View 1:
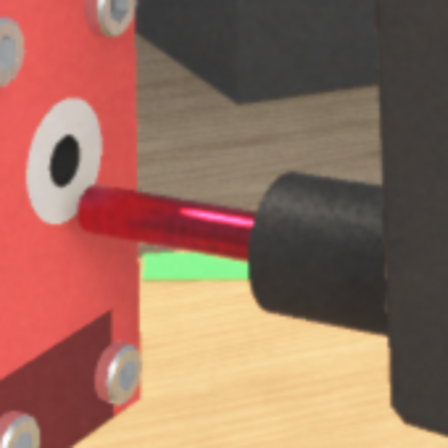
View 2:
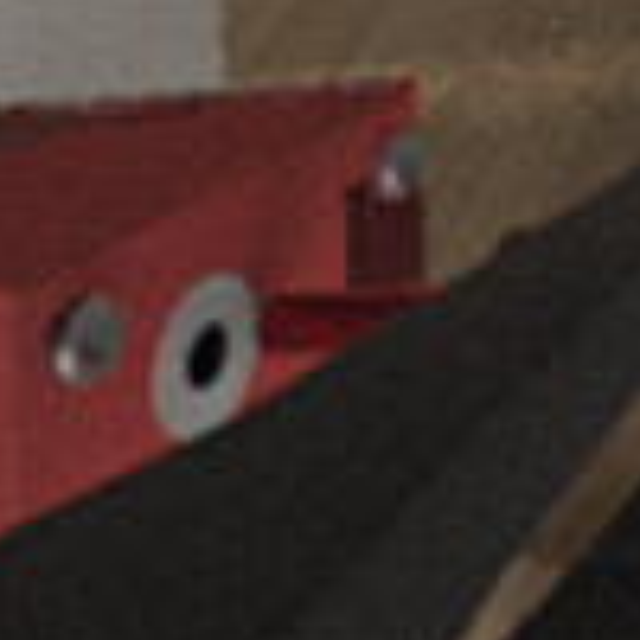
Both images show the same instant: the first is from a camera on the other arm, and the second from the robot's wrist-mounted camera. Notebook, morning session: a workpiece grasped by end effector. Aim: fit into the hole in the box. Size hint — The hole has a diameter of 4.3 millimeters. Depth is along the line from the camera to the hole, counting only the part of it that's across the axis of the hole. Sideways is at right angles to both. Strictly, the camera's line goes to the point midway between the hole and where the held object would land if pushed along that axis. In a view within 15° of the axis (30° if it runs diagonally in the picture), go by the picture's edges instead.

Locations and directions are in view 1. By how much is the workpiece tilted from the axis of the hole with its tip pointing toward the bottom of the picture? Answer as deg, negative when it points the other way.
2

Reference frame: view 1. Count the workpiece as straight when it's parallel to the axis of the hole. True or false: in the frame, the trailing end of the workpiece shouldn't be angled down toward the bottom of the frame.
False

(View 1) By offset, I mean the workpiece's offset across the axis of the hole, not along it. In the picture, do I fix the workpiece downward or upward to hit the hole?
Fix it upward in the picture.

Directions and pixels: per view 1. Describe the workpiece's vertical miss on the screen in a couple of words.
Too far down

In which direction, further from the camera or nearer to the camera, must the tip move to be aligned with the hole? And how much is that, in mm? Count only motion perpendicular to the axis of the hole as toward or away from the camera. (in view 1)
1.9 mm nearer

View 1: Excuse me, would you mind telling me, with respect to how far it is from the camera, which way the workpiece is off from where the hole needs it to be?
Too far from the camera
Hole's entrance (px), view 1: (64, 161)
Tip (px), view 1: (86, 207)
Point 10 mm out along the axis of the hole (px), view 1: (170, 184)
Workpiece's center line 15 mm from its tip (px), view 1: (248, 236)
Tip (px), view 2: (267, 325)
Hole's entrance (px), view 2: (206, 356)
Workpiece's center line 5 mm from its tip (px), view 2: (335, 321)
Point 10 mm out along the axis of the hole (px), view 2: (351, 346)
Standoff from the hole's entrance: 1.7 mm
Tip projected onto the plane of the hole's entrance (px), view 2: (243, 327)
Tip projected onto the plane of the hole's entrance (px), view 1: (68, 203)

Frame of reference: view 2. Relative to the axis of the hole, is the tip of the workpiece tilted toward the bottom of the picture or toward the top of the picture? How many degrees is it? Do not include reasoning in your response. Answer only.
1° up
